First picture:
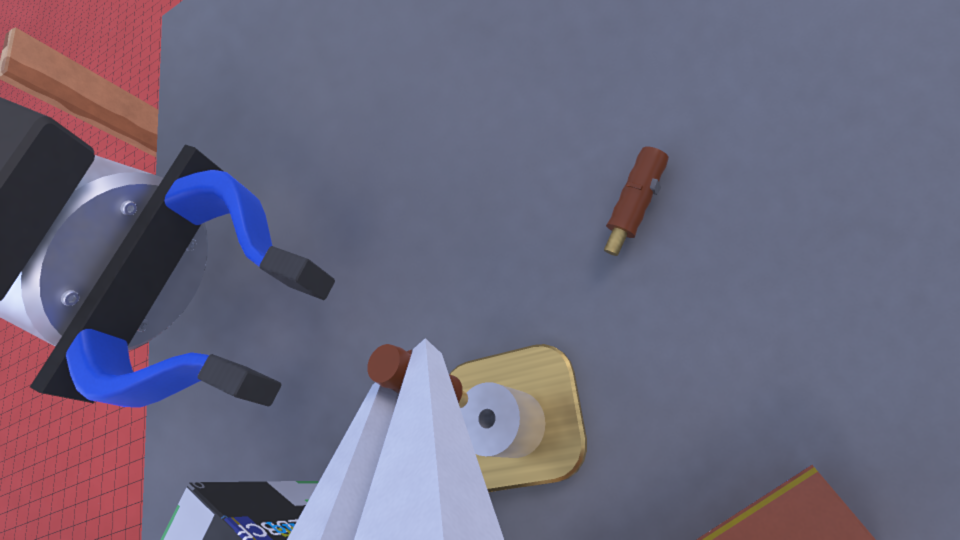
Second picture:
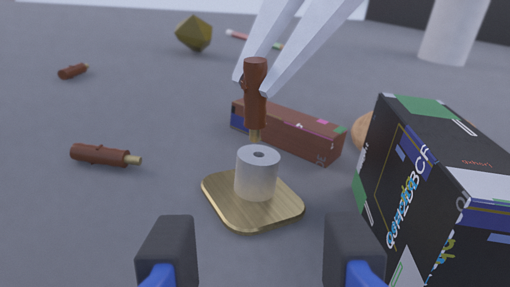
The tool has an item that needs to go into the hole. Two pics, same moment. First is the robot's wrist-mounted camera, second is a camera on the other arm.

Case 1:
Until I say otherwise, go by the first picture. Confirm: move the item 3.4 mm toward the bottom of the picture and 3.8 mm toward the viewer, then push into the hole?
No. Tilt the item's rear end 7 degrees toward the bottom of the picture and 3 degrees toward the viewer, pivoting on its tip. Then make that move, and guide it straight in.
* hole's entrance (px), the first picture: (486, 418)
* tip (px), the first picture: (461, 399)
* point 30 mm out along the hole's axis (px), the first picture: (427, 407)
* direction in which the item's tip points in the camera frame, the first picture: [0.47, 0.42, 0.78]
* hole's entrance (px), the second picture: (258, 154)
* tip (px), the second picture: (254, 139)
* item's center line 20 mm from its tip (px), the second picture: (255, 94)
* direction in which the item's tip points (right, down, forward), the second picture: [0.00, 0.86, 0.51]
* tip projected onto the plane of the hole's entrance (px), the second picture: (252, 158)
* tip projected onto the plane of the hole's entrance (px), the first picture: (476, 403)
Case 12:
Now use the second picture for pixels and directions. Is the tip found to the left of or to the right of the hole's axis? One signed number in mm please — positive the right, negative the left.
-2.4
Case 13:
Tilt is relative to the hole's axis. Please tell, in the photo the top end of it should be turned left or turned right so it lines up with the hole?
right
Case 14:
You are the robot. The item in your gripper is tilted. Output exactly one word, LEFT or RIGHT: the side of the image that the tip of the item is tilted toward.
RIGHT
